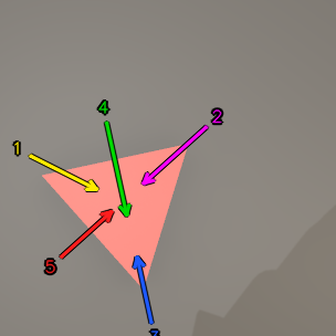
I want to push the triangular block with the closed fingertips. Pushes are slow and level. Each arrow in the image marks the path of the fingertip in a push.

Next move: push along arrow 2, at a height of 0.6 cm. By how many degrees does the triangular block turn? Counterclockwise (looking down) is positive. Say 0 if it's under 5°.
0
